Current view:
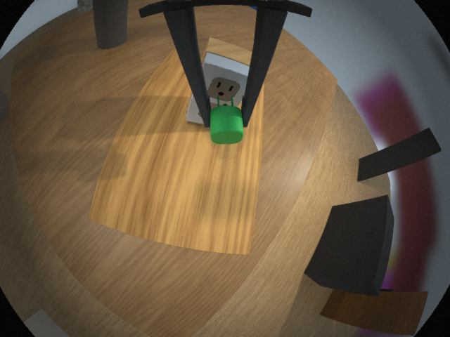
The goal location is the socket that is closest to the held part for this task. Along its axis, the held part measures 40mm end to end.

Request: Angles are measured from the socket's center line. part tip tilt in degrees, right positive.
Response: -5

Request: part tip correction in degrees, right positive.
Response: 5

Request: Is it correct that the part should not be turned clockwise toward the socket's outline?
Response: No

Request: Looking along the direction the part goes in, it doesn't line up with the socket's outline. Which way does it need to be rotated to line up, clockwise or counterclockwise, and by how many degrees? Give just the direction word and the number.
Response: clockwise 22

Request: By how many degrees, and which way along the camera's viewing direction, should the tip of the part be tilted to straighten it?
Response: 6° away from the camera

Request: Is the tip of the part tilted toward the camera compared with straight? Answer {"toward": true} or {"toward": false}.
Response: {"toward": true}

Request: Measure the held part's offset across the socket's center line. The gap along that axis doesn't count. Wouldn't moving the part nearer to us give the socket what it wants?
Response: Yes

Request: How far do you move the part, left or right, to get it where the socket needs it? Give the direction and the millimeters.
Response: 2.5 mm left

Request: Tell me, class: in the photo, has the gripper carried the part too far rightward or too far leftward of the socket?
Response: It has carried it too far rightward.
